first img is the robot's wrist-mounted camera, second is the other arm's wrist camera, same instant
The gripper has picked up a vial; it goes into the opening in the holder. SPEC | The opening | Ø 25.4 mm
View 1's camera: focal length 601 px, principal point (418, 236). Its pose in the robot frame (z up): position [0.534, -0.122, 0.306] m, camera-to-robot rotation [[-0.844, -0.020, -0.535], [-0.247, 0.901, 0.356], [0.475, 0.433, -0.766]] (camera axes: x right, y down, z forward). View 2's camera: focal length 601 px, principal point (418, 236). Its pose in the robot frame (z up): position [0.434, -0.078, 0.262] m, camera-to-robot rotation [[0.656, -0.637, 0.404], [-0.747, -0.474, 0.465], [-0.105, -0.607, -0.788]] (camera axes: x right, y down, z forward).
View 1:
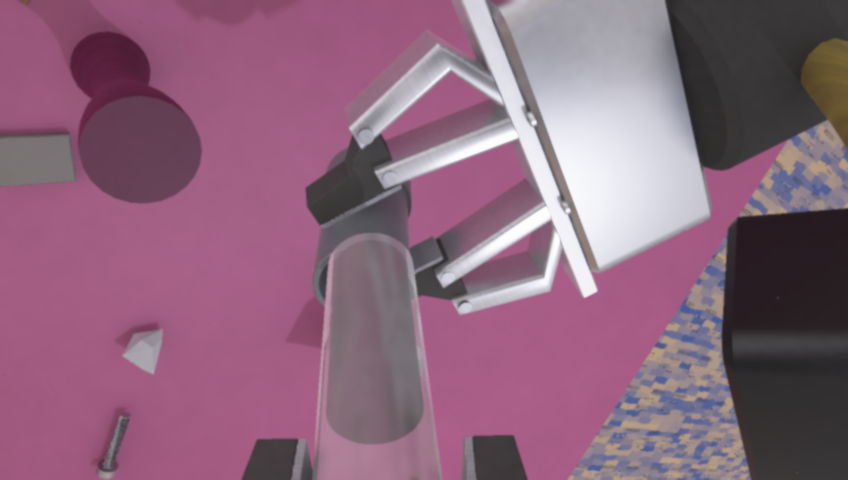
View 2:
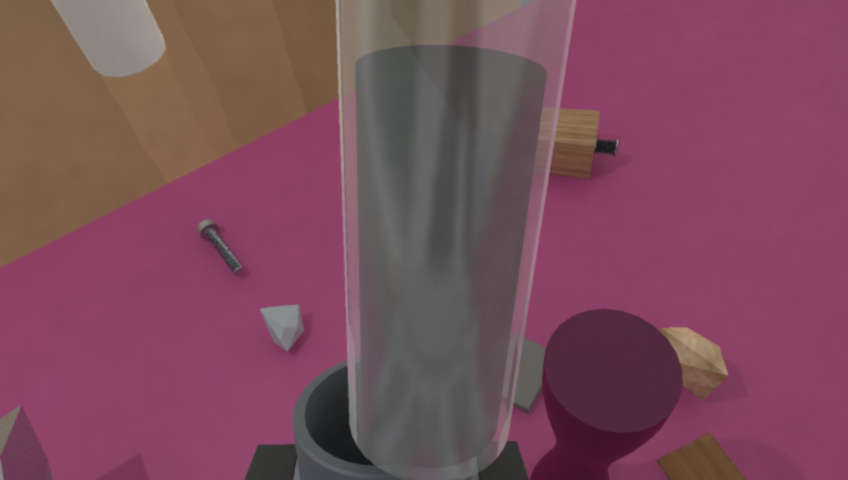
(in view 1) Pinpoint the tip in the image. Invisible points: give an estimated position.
(370, 267)
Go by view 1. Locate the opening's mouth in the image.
(361, 285)
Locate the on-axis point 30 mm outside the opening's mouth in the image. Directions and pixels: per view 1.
(356, 362)
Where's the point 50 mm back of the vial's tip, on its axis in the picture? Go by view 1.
(374, 400)
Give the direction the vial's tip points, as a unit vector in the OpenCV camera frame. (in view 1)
[-0.08, -0.53, 0.85]
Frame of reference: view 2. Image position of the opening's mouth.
(382, 405)
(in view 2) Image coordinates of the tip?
(429, 420)
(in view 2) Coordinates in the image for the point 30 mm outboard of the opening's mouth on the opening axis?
(374, 242)
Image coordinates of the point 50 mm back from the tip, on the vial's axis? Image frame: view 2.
(448, 95)
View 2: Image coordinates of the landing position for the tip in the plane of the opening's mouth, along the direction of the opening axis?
(429, 437)
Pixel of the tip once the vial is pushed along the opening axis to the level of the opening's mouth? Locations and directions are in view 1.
(371, 259)
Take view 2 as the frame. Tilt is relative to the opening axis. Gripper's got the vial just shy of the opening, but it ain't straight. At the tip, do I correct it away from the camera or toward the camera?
Toward
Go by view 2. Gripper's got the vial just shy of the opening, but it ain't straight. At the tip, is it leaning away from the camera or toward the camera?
Away
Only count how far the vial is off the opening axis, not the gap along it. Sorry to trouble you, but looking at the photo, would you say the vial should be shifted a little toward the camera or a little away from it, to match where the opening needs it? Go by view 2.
away
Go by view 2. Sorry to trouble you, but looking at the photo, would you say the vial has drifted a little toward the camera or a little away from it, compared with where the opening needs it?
toward
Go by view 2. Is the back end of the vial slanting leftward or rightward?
It slants rightward.
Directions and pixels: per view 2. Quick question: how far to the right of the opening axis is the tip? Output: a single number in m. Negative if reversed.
0.0073
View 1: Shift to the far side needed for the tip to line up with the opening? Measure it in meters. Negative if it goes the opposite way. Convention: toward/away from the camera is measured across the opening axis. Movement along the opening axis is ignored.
0.0102
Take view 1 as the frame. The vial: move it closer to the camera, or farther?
Farther
